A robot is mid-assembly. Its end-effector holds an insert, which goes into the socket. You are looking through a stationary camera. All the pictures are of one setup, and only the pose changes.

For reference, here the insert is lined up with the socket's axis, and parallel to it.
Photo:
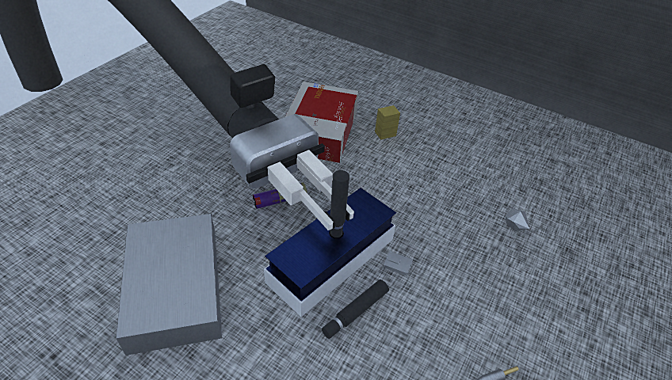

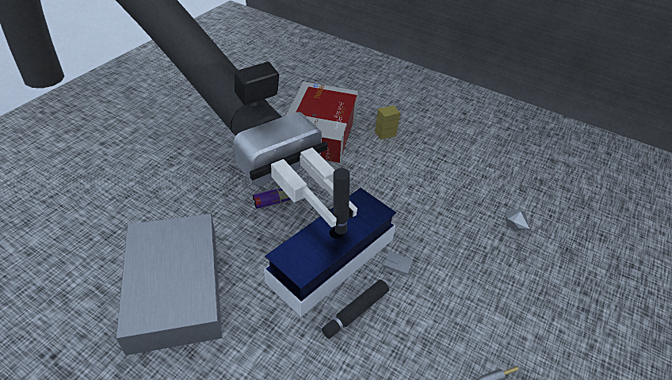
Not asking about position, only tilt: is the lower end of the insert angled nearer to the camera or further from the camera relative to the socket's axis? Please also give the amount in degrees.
1° further
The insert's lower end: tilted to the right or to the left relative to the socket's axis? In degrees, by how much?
3° right
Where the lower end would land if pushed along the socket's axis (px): [340, 230]
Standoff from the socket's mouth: 0 mm
